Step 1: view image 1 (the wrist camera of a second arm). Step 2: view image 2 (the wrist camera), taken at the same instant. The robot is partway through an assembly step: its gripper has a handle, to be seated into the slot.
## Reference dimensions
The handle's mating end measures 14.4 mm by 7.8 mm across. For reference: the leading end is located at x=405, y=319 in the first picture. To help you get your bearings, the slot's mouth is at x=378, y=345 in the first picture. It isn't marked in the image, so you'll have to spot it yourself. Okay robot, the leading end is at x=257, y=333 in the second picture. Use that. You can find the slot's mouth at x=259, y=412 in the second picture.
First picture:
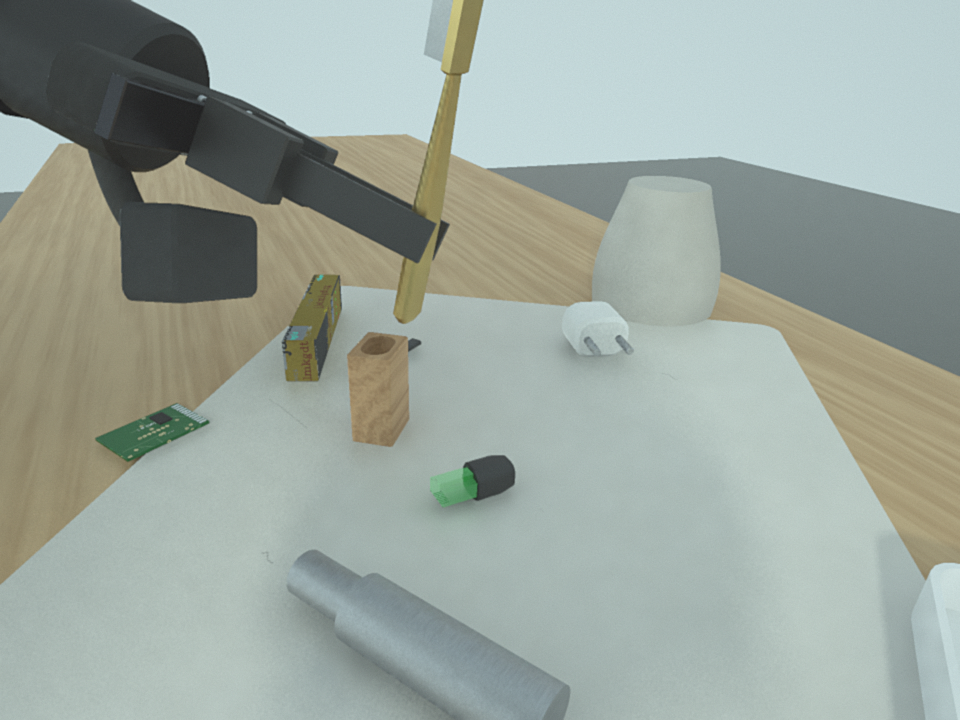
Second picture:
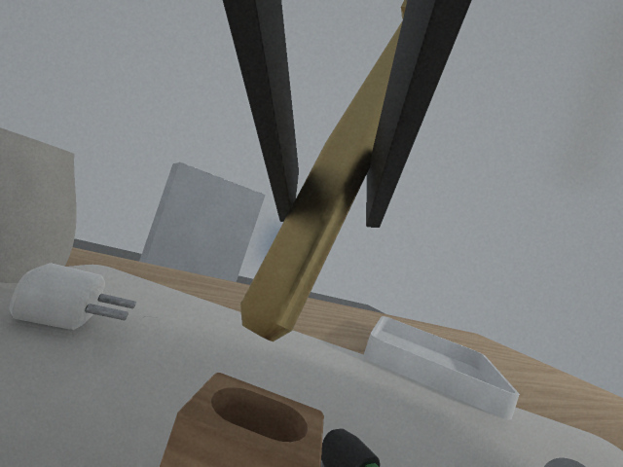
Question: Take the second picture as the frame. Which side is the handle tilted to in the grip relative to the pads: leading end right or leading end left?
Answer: Left
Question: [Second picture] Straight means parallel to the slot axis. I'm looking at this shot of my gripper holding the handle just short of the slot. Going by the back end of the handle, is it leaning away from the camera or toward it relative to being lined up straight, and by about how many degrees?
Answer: Away from the camera, 12.4°
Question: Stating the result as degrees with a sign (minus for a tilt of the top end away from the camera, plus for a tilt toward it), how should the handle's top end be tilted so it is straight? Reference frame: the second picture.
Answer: +12.4°
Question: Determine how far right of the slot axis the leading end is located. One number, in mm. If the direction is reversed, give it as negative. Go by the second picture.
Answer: -5.7
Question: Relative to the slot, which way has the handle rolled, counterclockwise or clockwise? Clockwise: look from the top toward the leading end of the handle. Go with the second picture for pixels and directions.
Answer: Clockwise
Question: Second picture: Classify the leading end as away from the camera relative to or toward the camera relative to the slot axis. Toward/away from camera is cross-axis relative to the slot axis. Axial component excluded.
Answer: Away
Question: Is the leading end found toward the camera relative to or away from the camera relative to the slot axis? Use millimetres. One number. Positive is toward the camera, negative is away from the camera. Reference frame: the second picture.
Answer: -11.2
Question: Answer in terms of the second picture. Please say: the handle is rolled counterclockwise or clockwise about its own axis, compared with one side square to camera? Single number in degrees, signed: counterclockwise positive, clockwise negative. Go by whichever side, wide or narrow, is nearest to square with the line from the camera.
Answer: -29.7
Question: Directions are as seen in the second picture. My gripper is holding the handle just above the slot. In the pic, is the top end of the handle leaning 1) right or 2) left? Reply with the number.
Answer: 1
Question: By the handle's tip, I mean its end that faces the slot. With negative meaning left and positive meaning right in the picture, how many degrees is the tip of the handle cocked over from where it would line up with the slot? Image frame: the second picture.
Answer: -8.3°
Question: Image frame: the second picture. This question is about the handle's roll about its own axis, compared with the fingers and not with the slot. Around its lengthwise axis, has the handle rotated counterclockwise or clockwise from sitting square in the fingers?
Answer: Clockwise
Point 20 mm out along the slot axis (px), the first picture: x=376, y=302
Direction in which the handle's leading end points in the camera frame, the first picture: [-0.23, 0.79, 0.58]
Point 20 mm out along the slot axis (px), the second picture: x=292, y=314
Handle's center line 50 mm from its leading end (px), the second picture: x=346, y=156
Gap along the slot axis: 10.7 mm
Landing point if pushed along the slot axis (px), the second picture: x=242, y=378
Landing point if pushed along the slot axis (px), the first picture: x=406, y=341
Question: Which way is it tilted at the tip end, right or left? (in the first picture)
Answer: left
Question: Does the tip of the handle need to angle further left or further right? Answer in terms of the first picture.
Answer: Further right
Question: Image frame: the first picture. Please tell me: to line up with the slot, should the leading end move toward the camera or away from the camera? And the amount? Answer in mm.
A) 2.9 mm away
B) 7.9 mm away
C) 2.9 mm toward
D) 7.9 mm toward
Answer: C
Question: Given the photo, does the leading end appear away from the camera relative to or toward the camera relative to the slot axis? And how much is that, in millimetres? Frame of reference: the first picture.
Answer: Away, 2.9 mm
